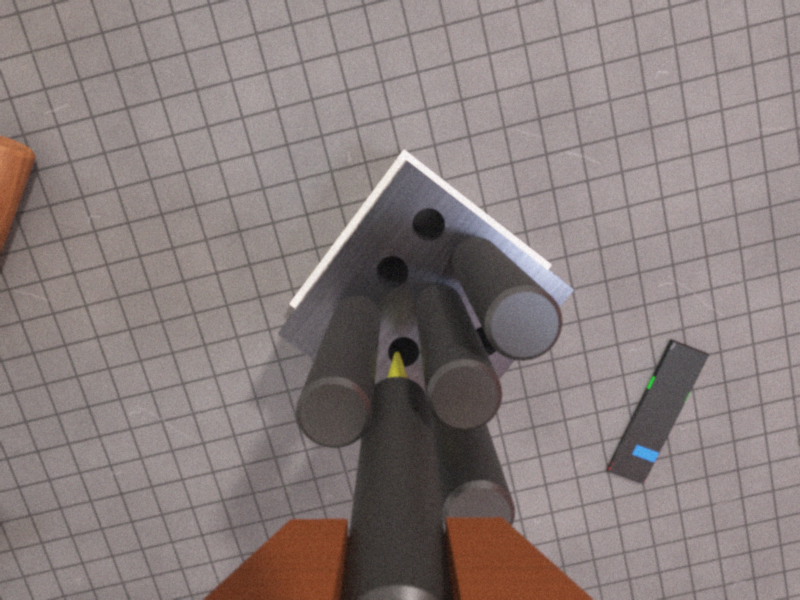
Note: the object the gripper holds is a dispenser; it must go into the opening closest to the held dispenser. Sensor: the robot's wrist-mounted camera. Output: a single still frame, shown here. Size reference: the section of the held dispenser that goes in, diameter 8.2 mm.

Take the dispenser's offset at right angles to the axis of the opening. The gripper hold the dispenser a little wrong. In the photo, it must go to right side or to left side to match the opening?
Right side
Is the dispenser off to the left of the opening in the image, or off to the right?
It's off to the left.
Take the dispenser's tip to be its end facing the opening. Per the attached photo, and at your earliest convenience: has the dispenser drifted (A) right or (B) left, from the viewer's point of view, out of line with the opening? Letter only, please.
B
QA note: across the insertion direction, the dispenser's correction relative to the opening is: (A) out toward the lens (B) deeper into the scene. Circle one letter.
B
